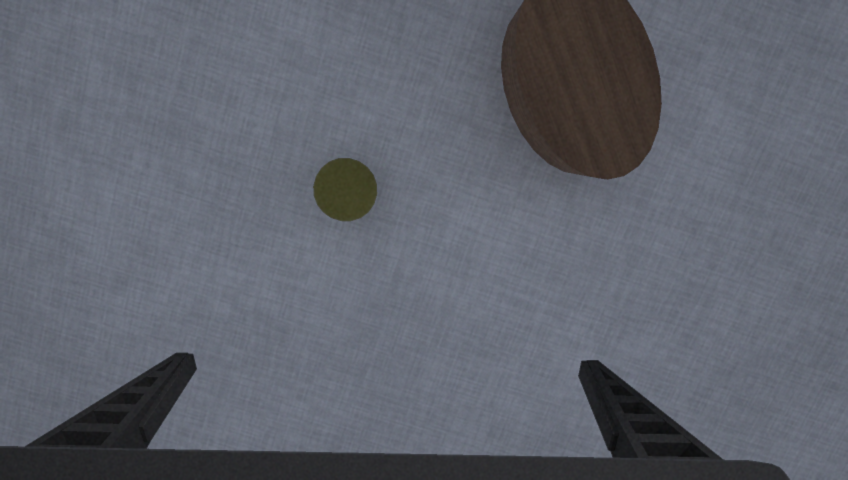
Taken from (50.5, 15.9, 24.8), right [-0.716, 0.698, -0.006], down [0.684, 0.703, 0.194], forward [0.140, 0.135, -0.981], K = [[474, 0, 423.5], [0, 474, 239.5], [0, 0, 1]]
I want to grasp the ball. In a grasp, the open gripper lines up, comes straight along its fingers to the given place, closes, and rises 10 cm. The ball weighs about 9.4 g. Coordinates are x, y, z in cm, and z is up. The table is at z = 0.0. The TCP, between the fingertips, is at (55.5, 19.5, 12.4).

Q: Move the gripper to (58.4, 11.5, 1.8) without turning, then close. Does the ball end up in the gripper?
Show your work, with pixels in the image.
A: Open fingertips: (135, 194) and (357, 198)
Their height above the table: 1.8 cm
Way in: a finger hits the ball at (355, 200).
Answer: No.

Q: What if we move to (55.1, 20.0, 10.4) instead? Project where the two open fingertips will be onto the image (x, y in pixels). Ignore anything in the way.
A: (247, 336) and (579, 342)

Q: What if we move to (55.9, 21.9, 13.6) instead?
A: (235, 451) and (641, 459)

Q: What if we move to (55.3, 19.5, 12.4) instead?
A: (199, 356) and (584, 363)

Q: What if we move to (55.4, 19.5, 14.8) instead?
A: (150, 402) and (616, 411)

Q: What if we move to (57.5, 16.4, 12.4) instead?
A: (63, 333) and (450, 340)

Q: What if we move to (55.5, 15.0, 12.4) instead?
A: (69, 249) and (470, 257)

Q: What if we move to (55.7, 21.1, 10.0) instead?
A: (263, 366) and (583, 372)
